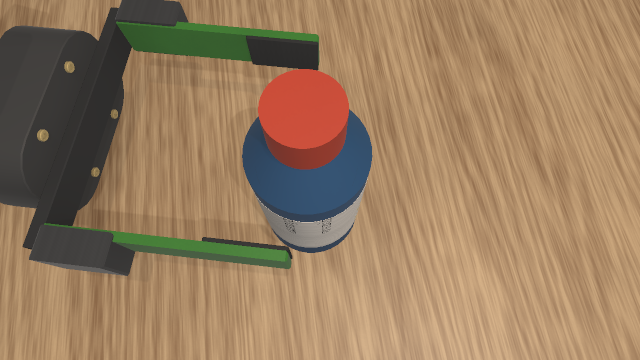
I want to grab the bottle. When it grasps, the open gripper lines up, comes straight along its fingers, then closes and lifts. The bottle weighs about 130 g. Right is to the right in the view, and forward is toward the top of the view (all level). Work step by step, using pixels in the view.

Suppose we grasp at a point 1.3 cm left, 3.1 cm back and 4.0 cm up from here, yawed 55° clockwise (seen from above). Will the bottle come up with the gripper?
Open fingertips: (129, 247) and (384, 118)
Their height above the table: 8.6 cm
Way in: clear.
The fingers overlap it by 3.1 cm from their tips.
Width at the pads: 5.0 cm
Once gripped, the pads press on it about 20° from head-on.
Weight: about 130 g
Center of mass: (309, 179)
The pads can hold that.
Answer: Yes.
